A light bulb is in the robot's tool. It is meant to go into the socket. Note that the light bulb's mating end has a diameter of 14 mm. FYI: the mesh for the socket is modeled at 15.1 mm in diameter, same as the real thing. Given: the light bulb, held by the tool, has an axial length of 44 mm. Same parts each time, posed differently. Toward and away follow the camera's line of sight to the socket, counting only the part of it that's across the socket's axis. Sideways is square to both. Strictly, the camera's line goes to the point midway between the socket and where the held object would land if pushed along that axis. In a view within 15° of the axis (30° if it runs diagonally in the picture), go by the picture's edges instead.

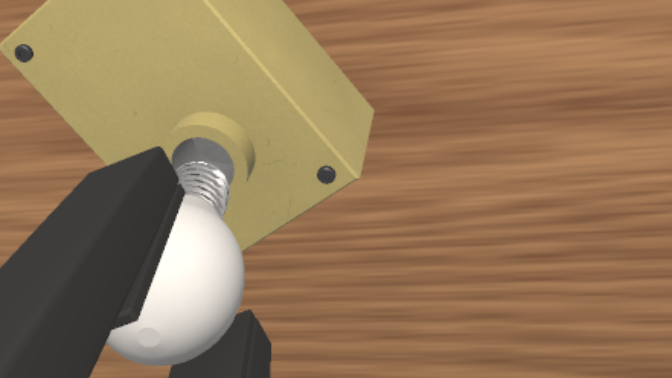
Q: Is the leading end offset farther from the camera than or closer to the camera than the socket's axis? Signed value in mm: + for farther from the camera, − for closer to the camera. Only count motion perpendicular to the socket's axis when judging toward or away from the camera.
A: 1.0
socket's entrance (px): (202, 166)
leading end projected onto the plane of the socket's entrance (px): (207, 174)

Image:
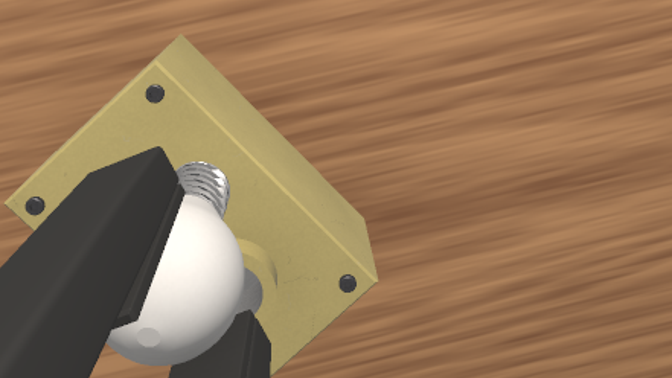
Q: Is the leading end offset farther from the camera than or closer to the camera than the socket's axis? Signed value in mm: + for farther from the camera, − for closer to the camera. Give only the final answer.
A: -25.9
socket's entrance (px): (230, 294)
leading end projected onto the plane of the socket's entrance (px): (202, 180)
